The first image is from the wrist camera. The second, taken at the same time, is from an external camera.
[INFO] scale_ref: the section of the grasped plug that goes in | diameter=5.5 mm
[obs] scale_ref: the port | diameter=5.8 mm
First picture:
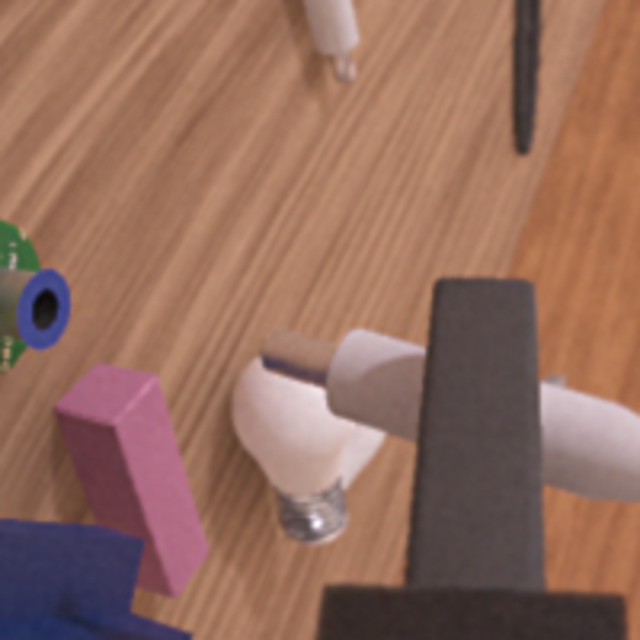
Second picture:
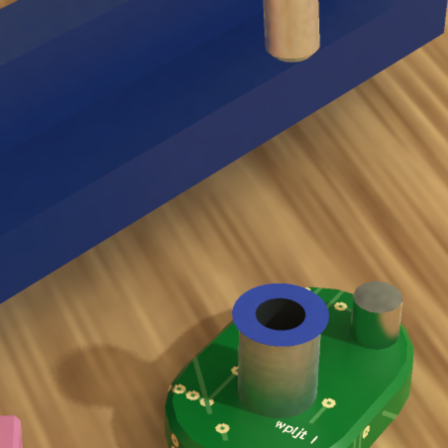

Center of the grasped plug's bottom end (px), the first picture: [268, 347]
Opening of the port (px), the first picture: [45, 309]
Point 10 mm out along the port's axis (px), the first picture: [100, 320]
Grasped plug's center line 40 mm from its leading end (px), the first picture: [588, 447]
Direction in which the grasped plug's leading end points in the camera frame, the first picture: [-0.91, -0.27, 0.31]
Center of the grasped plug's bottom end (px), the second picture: [292, 53]
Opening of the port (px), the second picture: [280, 314]
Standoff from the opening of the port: 35.3 mm
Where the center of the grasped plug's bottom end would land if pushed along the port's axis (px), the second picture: [281, 317]
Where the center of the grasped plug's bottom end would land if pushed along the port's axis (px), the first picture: [47, 306]
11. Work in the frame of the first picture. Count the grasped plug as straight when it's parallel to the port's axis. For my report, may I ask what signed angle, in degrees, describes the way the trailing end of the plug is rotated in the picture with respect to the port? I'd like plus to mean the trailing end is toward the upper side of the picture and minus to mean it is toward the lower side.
-6°
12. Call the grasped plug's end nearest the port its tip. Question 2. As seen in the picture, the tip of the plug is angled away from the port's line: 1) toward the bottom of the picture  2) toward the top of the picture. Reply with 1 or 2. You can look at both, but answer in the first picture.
2
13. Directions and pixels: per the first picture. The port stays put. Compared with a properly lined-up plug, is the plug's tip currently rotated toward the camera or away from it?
The tip is rotated 2° away from the camera.
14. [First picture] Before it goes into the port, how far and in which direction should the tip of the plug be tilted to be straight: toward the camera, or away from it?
2° toward the camera
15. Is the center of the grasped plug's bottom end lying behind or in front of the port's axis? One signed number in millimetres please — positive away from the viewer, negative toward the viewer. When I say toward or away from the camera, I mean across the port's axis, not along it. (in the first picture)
0.4
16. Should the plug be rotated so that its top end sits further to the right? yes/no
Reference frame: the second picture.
yes
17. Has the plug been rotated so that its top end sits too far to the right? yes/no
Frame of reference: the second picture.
no
